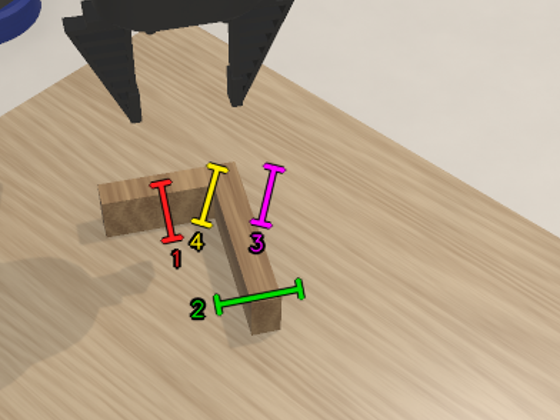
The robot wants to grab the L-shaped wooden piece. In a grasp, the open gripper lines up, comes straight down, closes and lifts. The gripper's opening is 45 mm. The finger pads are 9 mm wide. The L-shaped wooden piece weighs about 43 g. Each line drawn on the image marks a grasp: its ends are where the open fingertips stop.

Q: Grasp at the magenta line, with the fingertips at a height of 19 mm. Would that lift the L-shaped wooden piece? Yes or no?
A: No
